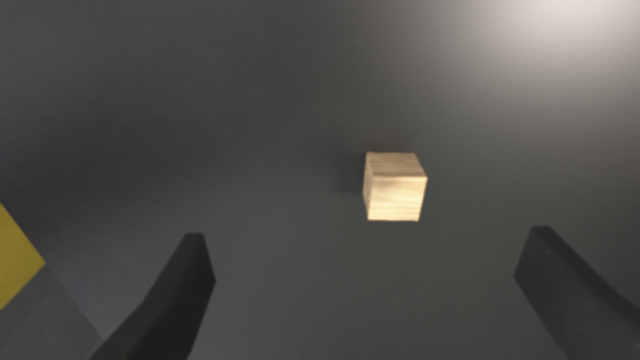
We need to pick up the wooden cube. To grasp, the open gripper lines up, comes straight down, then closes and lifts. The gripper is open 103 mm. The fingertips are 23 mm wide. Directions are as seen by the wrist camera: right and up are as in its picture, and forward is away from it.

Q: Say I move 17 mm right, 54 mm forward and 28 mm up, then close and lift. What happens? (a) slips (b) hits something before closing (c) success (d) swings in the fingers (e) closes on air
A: c
